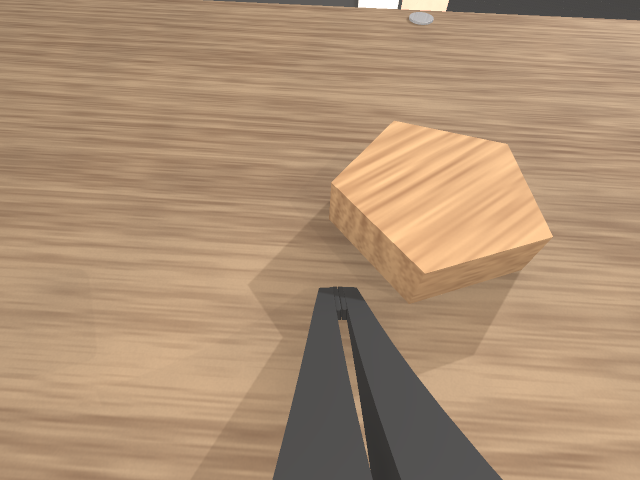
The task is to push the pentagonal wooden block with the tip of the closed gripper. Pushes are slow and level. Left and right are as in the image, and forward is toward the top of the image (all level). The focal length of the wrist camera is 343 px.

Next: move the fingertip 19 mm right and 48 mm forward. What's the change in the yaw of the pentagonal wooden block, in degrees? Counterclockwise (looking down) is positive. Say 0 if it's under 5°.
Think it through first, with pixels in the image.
The push goes from (337, 291) to (375, 198).
In the image, it goes mostly up.
The center of mass is at (432, 203). Projected to the push's height, it's at (427, 214).
The push's line passes left of the center of mass.
Pushing up, left of the center of mass, turns it clockwise.
Answer: -27
